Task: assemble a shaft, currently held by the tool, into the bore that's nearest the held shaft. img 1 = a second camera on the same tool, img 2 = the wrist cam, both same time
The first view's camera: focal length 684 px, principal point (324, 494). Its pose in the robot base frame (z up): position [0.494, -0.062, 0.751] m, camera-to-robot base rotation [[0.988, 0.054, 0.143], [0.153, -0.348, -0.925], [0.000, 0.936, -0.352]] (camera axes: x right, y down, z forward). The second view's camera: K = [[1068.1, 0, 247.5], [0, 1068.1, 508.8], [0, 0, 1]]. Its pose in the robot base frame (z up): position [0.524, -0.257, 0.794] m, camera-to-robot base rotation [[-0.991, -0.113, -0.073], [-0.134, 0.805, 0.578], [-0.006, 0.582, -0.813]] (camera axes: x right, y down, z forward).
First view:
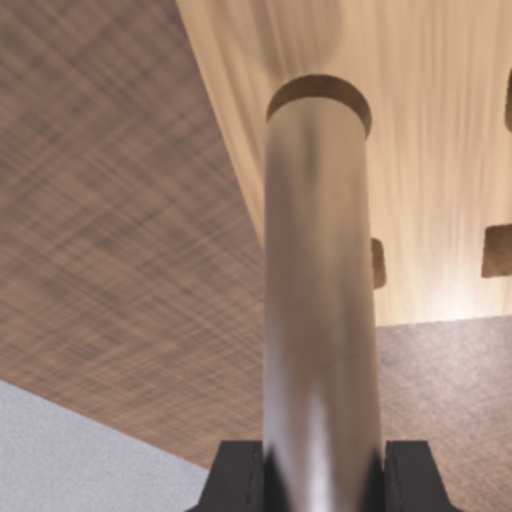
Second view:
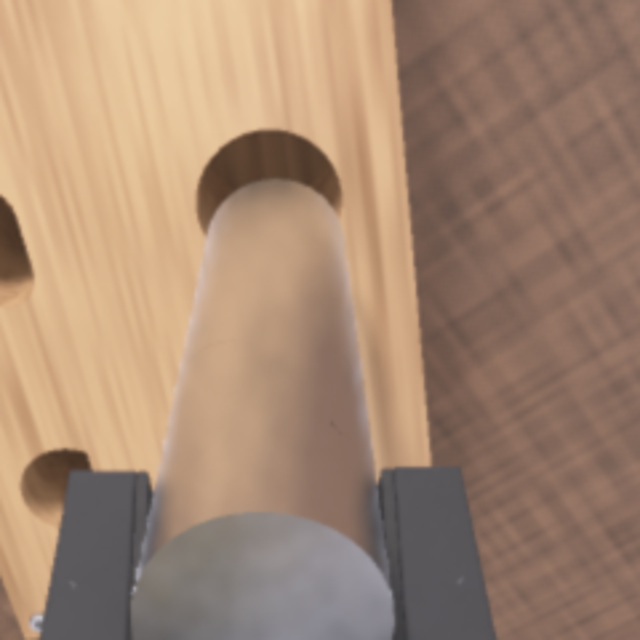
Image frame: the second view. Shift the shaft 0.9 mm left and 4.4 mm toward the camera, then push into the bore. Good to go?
No. Swing the shaft's rear end 3.5 degrees away from the camera, pivoting on its tip. Then make that move, and guide it straight in.
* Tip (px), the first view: (314, 140)
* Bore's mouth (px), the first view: (318, 123)
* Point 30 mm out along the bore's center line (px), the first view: (318, 217)
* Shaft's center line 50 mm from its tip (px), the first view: (319, 322)
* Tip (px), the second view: (275, 248)
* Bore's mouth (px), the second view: (269, 203)
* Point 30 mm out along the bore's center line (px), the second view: (270, 269)
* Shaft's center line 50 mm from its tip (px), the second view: (271, 367)
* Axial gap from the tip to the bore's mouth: 10.6 mm
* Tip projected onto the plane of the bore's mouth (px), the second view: (274, 226)
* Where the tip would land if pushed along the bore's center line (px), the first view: (314, 108)
